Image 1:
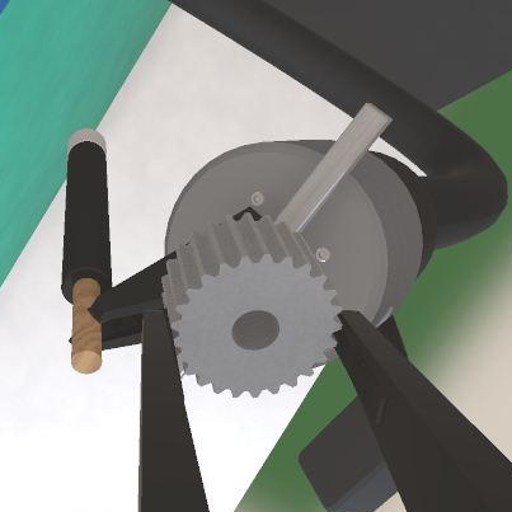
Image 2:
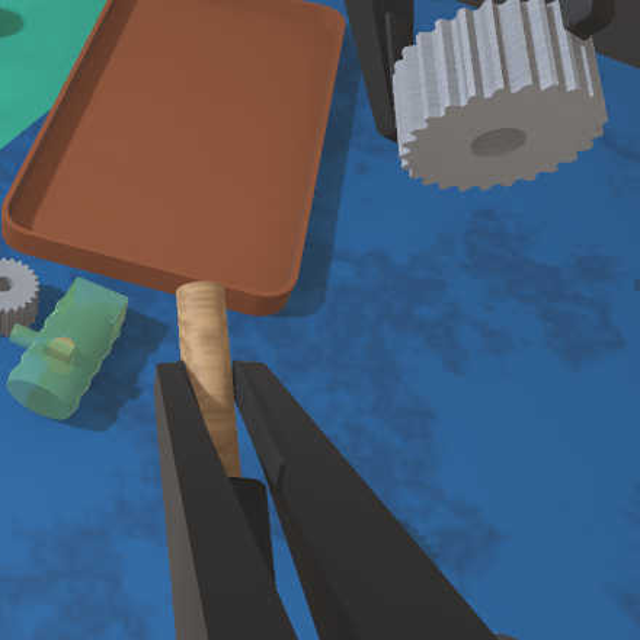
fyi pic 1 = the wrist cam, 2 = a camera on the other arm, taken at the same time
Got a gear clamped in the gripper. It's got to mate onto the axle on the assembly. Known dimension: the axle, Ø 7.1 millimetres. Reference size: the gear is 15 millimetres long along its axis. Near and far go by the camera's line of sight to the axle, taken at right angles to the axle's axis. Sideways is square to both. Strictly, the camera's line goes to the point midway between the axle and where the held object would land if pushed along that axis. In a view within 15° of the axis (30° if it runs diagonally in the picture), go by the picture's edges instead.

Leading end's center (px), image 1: (238, 283)
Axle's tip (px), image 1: (86, 362)
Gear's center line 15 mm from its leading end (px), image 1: (255, 329)
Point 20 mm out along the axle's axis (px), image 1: (86, 426)
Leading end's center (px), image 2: (498, 143)
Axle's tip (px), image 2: (200, 290)
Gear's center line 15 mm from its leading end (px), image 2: (486, 61)
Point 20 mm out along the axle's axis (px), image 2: (190, 171)
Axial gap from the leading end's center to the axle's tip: 20.3 mm
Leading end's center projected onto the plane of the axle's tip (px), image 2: (524, 269)
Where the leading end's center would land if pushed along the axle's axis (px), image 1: (220, 224)

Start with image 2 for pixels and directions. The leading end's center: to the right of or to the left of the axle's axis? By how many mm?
Right, 43.6 mm

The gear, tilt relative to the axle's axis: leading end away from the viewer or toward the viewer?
Toward

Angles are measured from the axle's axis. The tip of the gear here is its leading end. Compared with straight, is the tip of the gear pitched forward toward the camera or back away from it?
The tip is pitched forward toward the camera.

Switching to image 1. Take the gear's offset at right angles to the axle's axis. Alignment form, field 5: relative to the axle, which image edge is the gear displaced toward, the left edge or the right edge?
Right edge

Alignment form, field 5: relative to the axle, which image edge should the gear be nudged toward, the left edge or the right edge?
Left edge
